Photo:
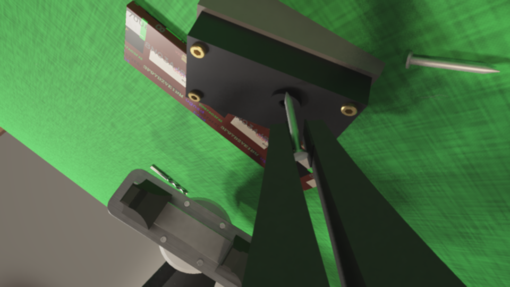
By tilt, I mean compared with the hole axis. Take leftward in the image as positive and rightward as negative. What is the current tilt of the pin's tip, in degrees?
22.3°

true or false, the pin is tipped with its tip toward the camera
false

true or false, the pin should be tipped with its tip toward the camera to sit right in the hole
true

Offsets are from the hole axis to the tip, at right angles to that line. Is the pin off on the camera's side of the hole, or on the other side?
the camera's side
